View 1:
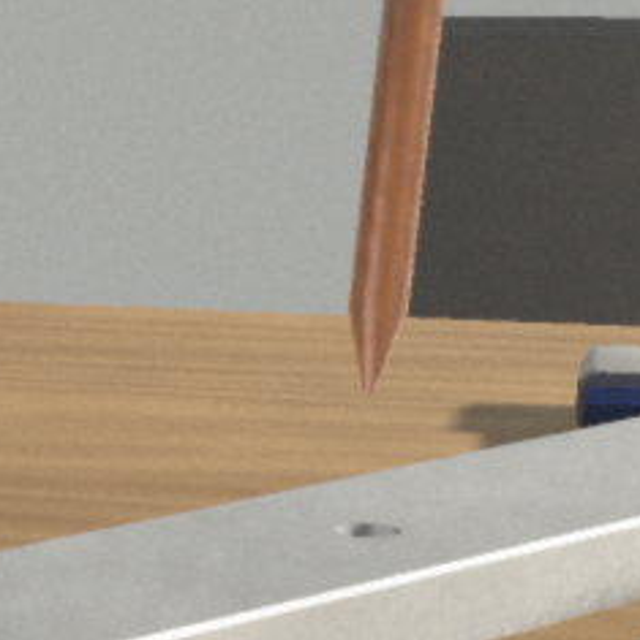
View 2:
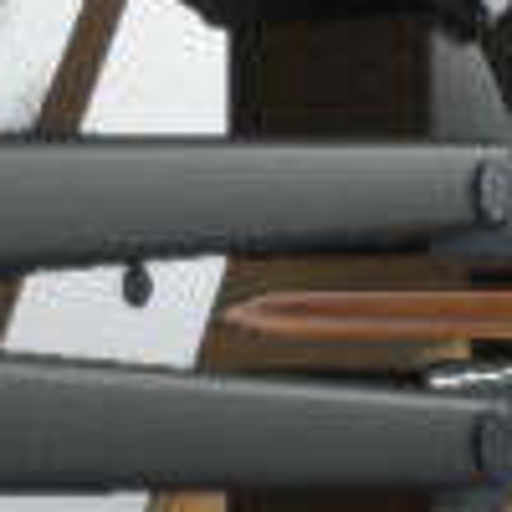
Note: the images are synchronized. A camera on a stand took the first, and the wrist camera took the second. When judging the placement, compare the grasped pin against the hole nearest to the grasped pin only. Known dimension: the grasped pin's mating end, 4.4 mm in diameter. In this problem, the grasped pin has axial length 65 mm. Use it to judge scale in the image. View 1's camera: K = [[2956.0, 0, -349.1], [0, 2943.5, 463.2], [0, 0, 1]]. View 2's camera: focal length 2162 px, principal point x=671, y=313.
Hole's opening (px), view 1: x=367, y=530
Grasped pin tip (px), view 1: x=368, y=394
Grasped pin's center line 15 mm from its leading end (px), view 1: x=390, y=204
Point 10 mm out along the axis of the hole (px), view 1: x=371, y=406
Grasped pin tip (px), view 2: x=223, y=313
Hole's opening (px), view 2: x=136, y=285
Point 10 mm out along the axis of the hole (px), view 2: x=209, y=284
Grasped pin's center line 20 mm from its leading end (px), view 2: x=389, y=313
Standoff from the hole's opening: 11.5 mm
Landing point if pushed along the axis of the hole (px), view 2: x=139, y=315
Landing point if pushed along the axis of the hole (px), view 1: x=363, y=538

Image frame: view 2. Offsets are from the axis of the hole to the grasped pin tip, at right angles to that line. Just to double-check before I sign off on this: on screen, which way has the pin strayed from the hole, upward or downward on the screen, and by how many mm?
Downward, 3.1 mm

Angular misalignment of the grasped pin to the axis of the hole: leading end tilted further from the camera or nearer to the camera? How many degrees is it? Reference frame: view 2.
4.8° nearer

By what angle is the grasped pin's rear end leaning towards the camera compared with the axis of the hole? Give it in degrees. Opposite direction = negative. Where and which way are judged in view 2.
-4.8

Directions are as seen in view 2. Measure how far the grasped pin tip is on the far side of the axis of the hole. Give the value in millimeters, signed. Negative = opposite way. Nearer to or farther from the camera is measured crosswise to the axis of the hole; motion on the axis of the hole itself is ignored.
0.4
